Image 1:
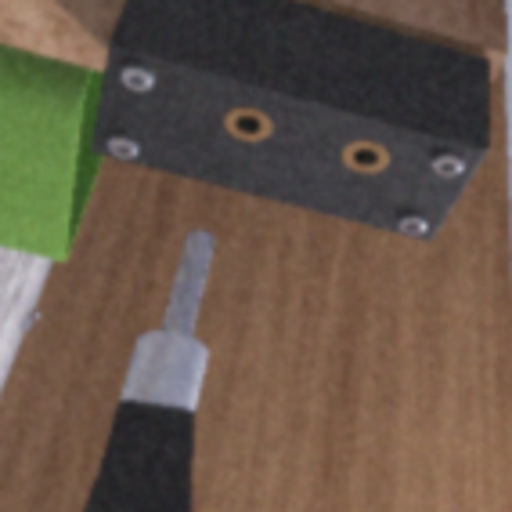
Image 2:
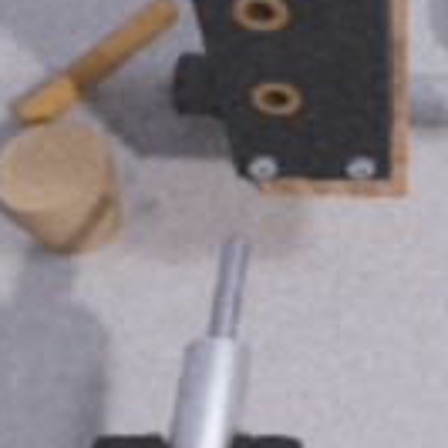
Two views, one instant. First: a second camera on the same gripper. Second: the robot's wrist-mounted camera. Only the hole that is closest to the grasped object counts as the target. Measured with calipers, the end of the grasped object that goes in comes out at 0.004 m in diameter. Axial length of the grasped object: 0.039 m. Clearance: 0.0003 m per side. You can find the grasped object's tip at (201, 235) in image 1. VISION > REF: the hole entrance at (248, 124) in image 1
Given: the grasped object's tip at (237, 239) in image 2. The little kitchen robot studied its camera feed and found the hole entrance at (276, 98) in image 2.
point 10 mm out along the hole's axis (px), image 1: (237, 171)
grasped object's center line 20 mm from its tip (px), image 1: (168, 363)
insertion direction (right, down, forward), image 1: [0.08, -0.69, 0.72]
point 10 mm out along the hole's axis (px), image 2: (269, 146)
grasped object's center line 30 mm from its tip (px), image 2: (204, 438)
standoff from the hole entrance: 25 mm
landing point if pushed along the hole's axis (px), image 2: (258, 109)
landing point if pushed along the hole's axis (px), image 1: (235, 107)

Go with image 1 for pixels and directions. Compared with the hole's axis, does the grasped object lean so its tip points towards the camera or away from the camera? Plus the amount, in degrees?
0°

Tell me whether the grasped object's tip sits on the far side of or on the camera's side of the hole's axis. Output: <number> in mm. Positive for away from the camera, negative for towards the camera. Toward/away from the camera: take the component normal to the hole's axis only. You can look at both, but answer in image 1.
-3

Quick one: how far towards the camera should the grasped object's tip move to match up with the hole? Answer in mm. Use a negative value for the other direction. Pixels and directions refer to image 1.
-3

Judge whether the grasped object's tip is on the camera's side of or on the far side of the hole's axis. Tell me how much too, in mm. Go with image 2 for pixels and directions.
far side, 4 mm

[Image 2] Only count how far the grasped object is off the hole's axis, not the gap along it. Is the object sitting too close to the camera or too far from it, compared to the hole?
Too far
